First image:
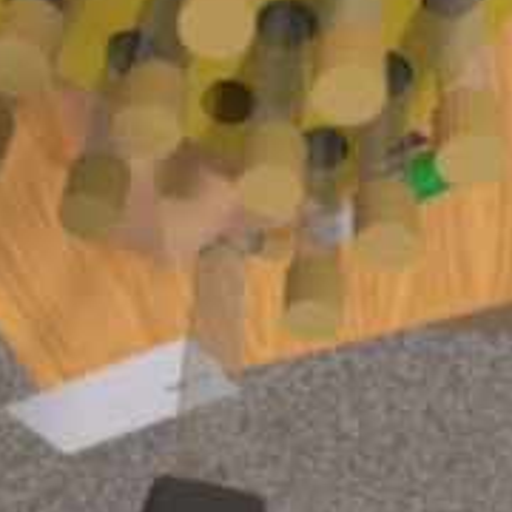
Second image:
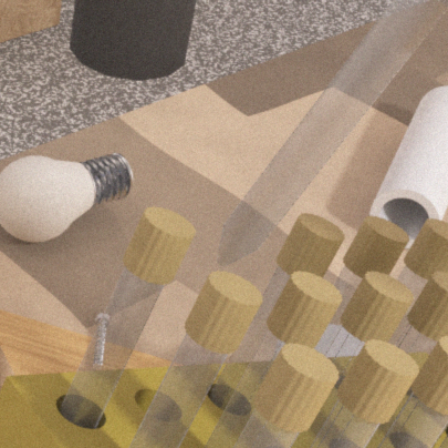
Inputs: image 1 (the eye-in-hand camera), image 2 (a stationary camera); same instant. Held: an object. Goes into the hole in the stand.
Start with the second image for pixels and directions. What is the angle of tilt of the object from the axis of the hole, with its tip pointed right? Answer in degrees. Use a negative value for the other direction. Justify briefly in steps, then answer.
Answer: Tip at (220, 262)
50 mm back along its center line: (378, 58)
If it were straight, that would be at (337, 29)
The difference has a component of 49.2 px right
At about 5.8 px/mm, that's 49.2 / 5.8 = 8.5 mm
Its tail end leans asin(8.5 / 50) = 10° that way, so its tip points left
Answer: -10

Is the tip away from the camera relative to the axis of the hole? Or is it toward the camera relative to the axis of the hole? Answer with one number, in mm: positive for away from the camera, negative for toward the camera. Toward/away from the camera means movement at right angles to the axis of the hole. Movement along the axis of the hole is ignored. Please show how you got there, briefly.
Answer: The second image: tip at (220, 262), hole at (158, 405)
The first image: tip at (223, 239), hole at (229, 102)
Let g be the gap along the axis, d the offset away from the second image's camera, and s the offset to the right in the second image
s ≈ -1.6 mm
In the second image it looks 30.2 mm out along the axis: 0.86 g + 0.51 d = 30.2
In the first image it looks 2.4 mm across the axis (right is positive): -0.96 d - 0.29 s = 2.4
Solving: g = 36.3 mm, d = -2.0 mm
Answer: -2.0

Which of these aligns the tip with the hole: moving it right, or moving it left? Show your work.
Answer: Tip at (220, 262), hole at (158, 405)
Gap along the axis ≈ 36.3 mm
Pushed straight in, it lands at (149, 405)
Its miss has a component of 7.9 px left
Scale that way ≈ 4.81 px/mm
Offset = 7.9 / 4.81 = 1.6 mm
Answer: right

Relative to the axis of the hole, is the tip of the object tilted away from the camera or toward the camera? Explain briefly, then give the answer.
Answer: If it were straight, the object would be seen about 66° from end-on
It's seen about 62° from end-on
Its tail end leans 66 - 62 = 4° toward the camera, so its tip points away from the camera
Answer: away
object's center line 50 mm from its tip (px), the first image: (203, 453)
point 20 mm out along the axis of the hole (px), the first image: (218, 169)
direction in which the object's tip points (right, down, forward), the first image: [0.09, -0.54, 0.84]
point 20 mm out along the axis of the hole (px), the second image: (196, 329)
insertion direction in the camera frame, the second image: [-0.34, 0.81, 0.48]
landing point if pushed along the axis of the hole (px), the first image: (240, 108)
